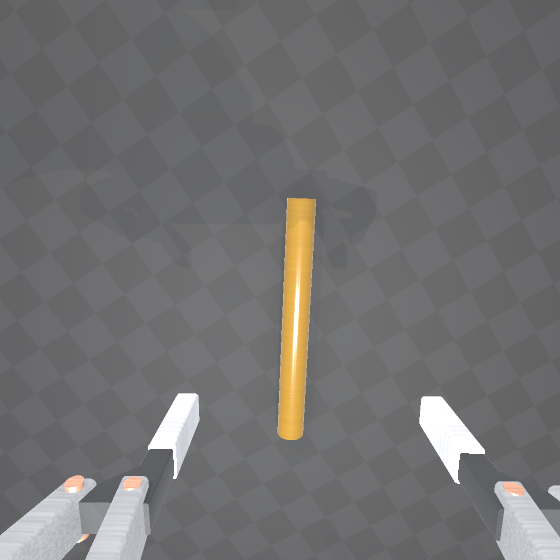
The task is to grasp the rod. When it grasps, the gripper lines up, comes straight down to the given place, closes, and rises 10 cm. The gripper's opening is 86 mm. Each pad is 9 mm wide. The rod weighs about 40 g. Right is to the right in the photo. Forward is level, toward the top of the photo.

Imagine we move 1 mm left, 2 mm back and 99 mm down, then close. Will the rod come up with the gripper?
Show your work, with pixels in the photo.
Open fingertips: (232, 330) and (366, 331)
Their height above the table: 24 mm
Way in: clear.
Between the pads: nothing. They close 6 mm short of it.
Answer: No.

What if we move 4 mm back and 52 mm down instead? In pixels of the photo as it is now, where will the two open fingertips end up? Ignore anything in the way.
(221, 363) and (385, 364)

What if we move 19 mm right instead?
(246, 407) and (467, 410)
